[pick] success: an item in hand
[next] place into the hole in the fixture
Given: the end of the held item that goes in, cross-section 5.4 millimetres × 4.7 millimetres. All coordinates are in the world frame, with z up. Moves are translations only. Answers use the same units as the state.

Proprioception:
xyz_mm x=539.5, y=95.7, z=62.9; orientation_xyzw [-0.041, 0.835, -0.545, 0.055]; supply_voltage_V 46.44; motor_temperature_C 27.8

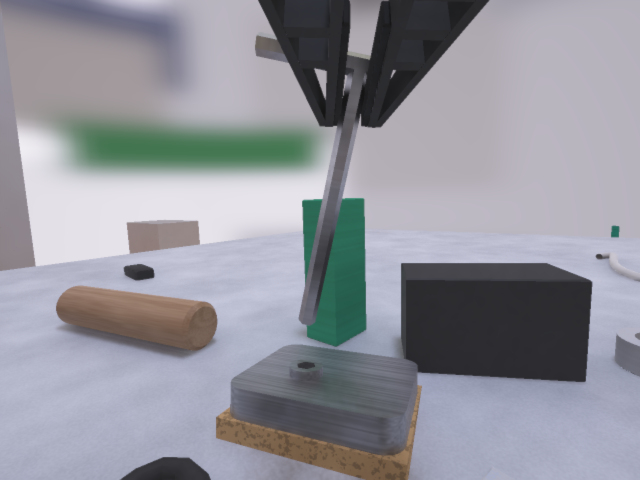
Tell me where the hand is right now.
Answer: x=539.5, y=95.7, z=62.9
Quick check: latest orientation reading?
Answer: [-0.041, 0.835, -0.545, 0.055]
